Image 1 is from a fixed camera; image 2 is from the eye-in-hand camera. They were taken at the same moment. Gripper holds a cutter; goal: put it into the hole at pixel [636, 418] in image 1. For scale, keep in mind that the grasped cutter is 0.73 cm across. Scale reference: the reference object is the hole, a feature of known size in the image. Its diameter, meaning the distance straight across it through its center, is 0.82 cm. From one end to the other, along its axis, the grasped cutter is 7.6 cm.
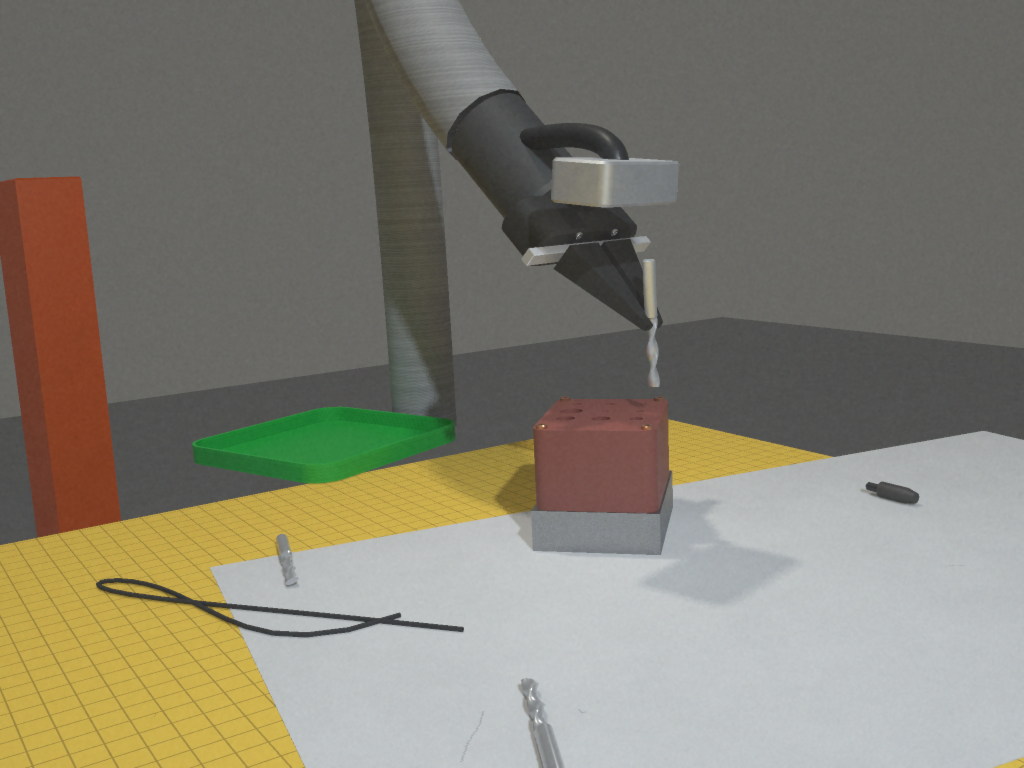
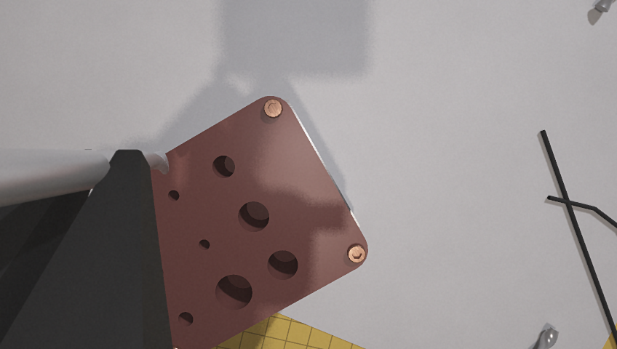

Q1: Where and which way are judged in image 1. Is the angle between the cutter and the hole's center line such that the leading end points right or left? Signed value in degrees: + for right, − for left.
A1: 1
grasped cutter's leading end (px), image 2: [162, 162]
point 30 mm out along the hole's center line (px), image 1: [635, 368]
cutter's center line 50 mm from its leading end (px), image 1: [650, 303]
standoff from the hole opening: 17 mm
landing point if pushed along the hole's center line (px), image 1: [654, 414]
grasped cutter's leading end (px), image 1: [653, 386]
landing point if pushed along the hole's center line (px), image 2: [182, 159]

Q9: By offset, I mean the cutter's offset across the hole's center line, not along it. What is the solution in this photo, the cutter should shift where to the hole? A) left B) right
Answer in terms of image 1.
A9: A

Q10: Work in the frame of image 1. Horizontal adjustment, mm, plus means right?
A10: -11 mm

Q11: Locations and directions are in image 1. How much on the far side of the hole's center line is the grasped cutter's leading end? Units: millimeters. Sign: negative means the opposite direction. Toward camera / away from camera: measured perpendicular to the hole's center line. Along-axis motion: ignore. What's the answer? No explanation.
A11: 10

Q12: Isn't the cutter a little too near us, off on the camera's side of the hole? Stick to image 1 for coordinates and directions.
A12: No
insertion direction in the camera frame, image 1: [0.04, 0.98, 0.18]
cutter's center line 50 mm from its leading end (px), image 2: [64, 171]
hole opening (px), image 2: [223, 166]
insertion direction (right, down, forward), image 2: [-0.01, -0.10, 0.99]
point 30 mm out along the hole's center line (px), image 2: [197, 175]

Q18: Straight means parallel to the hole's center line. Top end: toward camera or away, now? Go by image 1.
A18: toward

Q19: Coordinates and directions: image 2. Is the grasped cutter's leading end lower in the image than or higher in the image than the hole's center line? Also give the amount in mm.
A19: higher, 6 mm

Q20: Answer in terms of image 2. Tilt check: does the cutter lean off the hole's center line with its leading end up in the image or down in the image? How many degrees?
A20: down, 1°

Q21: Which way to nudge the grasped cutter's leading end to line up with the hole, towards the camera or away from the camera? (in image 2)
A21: towards

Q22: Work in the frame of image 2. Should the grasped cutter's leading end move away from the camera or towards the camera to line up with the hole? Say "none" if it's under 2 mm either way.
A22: towards
